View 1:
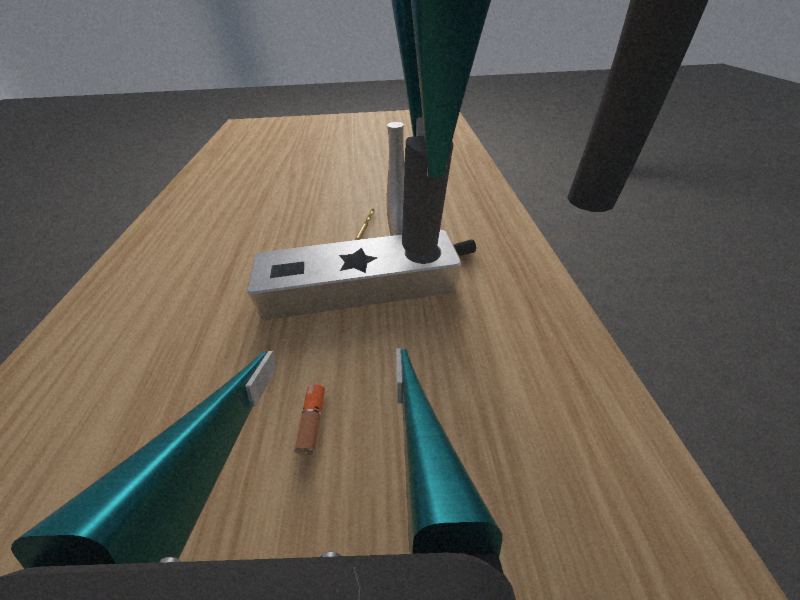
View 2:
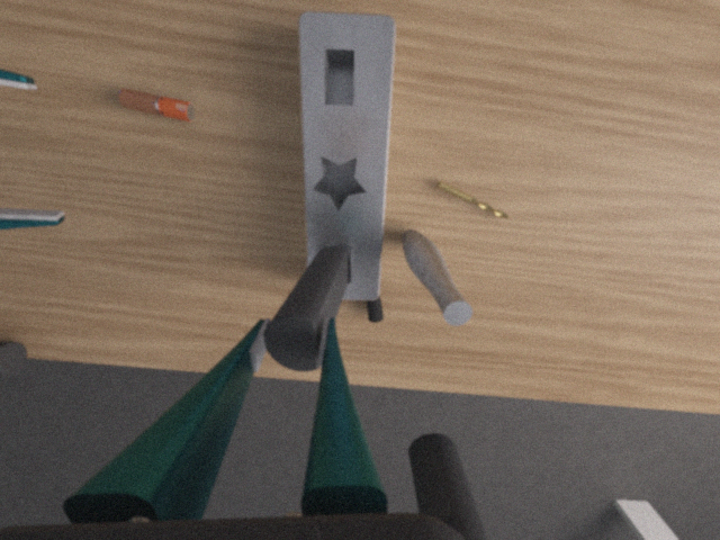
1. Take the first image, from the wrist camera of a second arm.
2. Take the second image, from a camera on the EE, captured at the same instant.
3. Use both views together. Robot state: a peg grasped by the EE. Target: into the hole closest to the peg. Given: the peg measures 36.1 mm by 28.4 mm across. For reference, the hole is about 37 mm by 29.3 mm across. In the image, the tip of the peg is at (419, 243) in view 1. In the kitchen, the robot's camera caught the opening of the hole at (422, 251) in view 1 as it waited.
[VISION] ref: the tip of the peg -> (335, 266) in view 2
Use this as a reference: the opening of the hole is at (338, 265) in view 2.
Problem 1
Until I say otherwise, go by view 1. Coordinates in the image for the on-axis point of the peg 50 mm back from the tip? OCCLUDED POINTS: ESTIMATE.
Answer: (423, 202)

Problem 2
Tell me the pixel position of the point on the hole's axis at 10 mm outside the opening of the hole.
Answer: (423, 244)

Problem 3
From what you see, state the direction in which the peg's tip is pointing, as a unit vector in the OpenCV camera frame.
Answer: [-0.02, 0.59, 0.80]

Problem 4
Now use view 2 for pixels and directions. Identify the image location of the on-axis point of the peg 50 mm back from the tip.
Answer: (321, 295)

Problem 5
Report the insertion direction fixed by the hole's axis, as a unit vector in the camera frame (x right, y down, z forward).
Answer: [-0.03, -0.39, 0.92]

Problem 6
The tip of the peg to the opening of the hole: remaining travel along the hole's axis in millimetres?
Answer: 12.6 mm

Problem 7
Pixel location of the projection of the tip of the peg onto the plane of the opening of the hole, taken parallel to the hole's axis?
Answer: (335, 260)

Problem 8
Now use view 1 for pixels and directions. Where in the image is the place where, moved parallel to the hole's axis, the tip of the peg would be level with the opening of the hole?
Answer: (419, 253)

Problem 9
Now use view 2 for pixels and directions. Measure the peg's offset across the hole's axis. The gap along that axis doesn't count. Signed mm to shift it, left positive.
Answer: -2.7 mm

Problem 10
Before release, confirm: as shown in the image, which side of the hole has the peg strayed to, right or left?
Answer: Left

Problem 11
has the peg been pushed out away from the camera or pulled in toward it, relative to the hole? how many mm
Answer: pulled in toward the camera, 4.0 mm

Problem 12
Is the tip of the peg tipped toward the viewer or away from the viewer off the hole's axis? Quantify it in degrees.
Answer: Toward, 2°

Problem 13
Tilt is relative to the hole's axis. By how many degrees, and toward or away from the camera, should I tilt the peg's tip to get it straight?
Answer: 2 degrees, away from the camera.

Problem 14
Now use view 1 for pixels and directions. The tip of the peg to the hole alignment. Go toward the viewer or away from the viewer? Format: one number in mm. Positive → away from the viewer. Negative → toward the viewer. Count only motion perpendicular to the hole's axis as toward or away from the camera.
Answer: 3.2
